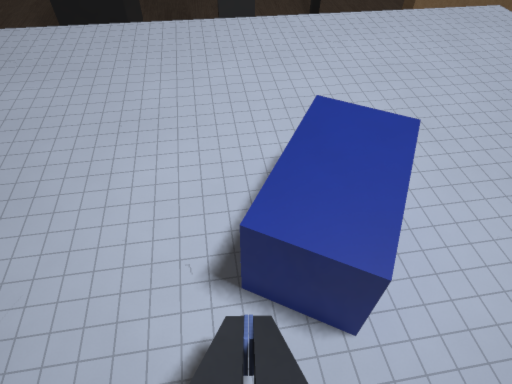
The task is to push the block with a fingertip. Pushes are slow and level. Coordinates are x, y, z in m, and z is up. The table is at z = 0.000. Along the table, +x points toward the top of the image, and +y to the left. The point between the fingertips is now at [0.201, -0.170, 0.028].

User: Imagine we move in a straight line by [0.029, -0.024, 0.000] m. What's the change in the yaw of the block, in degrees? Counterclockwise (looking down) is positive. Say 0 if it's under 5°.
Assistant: 0
